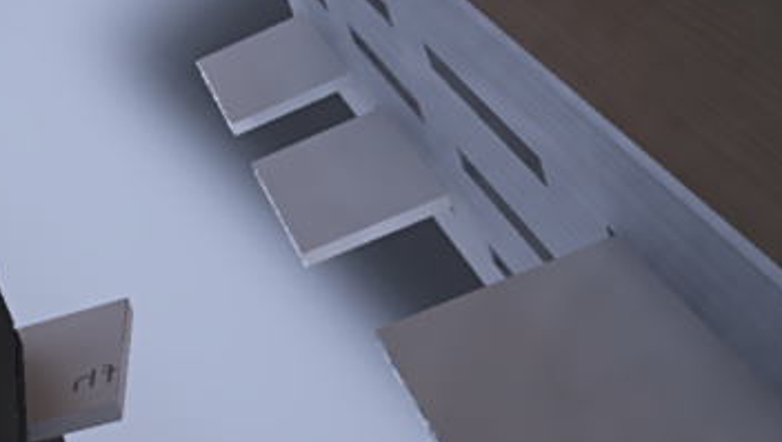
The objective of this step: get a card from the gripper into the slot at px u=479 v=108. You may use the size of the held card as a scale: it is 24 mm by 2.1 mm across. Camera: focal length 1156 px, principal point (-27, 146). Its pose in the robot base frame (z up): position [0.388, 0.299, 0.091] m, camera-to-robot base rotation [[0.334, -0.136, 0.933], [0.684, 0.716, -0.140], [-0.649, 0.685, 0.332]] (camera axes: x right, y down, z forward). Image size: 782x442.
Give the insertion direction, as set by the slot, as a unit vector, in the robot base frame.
[0.20, 0.35, -0.92]
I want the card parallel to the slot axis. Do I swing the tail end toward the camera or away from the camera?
Toward
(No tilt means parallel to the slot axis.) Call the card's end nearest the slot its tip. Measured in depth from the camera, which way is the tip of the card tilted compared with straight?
Toward the camera
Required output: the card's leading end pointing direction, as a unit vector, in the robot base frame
[0.10, 0.45, -0.89]
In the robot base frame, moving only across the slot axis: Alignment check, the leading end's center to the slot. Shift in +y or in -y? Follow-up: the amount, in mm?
-y, 9.1 mm
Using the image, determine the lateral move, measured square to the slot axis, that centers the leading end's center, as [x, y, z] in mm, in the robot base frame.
[-6.6, -9.1, -4.9]
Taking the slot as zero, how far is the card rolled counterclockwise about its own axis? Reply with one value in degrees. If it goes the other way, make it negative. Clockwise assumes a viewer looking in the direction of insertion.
15.1
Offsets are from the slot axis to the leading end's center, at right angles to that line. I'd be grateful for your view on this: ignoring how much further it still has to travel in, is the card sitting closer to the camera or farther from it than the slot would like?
farther
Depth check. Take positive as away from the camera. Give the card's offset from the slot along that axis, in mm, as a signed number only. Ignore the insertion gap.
+8.4
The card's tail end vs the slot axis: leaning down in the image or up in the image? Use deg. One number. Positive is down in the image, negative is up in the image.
-6.8
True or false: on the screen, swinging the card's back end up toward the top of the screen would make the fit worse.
True
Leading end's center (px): (126, 353)
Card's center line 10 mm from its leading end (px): (39, 376)
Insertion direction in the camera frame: [0.90, -0.41, -0.17]
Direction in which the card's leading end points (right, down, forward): [0.91, -0.30, -0.27]
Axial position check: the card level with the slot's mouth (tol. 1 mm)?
No
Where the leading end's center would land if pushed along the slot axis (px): (503, 198)
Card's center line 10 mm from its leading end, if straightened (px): (41, 387)
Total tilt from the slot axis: 8.3°
